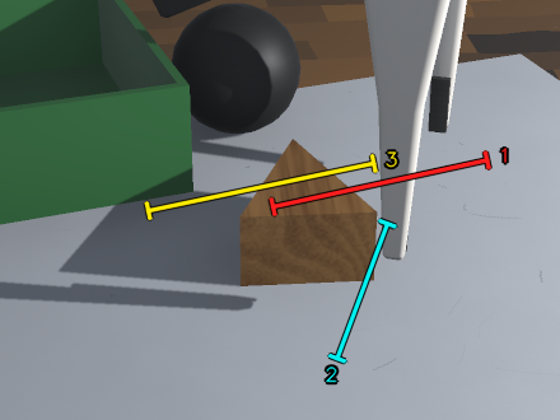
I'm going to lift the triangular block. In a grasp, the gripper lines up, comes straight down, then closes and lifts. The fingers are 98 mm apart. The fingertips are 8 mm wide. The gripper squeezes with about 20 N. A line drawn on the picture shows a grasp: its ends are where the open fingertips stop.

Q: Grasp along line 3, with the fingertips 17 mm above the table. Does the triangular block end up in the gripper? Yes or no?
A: Yes
